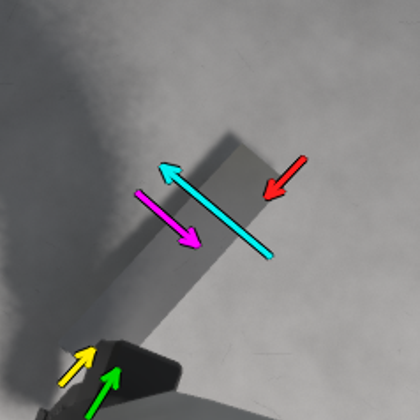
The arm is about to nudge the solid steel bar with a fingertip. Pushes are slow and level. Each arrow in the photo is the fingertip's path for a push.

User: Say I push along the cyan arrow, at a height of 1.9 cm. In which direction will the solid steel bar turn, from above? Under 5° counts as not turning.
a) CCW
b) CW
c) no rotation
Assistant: a
